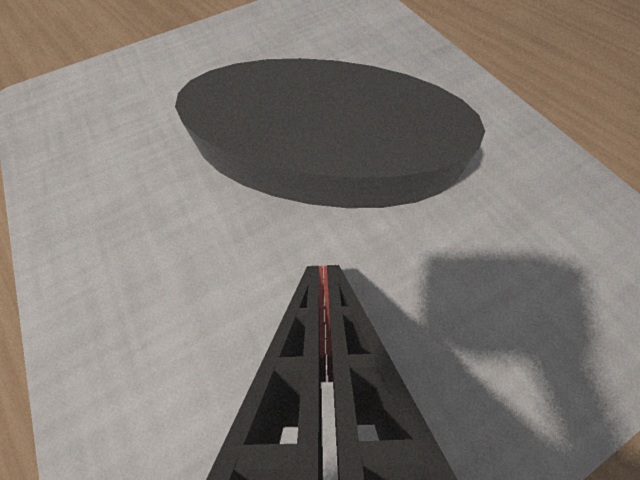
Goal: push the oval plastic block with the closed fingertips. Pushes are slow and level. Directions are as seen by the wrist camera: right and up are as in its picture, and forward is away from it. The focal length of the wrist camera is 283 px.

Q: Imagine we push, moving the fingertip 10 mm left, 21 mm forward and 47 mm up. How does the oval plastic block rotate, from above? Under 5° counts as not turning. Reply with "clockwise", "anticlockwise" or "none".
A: clockwise
